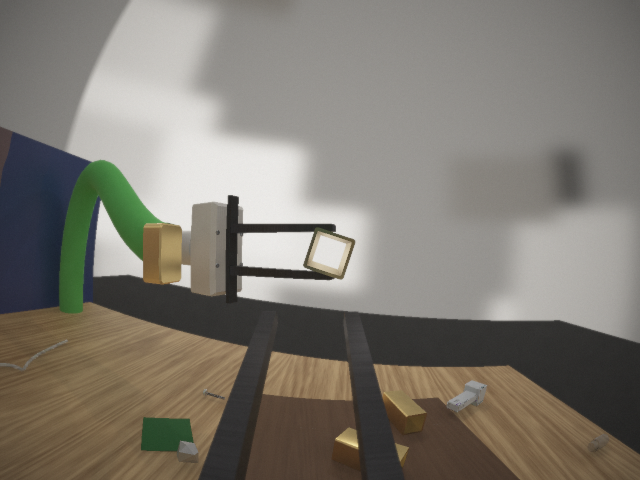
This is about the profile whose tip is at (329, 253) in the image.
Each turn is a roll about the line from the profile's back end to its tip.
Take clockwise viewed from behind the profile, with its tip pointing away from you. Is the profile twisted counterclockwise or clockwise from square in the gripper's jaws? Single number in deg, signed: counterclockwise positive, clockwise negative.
17
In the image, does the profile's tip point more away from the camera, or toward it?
Toward
